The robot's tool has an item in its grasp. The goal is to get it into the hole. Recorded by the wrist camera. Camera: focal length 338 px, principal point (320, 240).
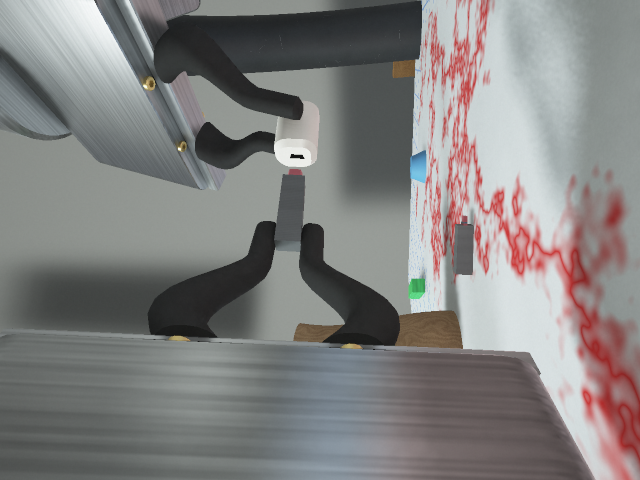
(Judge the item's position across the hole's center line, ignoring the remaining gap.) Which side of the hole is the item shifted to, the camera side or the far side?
The camera side, 4.1 mm.
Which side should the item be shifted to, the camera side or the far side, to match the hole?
The far side, 4.1 mm.
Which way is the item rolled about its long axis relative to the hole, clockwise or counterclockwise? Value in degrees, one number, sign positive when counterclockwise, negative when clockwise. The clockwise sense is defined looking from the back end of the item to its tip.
-3.2
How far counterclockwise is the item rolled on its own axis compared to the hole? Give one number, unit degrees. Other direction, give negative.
-3.2
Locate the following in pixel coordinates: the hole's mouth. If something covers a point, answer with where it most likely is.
(296, 156)
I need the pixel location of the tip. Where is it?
(295, 170)
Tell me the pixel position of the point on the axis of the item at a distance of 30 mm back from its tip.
(288, 245)
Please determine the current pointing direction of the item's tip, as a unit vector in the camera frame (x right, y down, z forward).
[0.05, -0.90, 0.44]
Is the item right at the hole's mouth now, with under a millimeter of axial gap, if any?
No
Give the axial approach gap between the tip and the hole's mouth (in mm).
9.9 mm
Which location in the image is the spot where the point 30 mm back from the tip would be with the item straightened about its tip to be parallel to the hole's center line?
(288, 245)
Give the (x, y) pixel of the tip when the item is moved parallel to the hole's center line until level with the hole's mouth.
(297, 149)
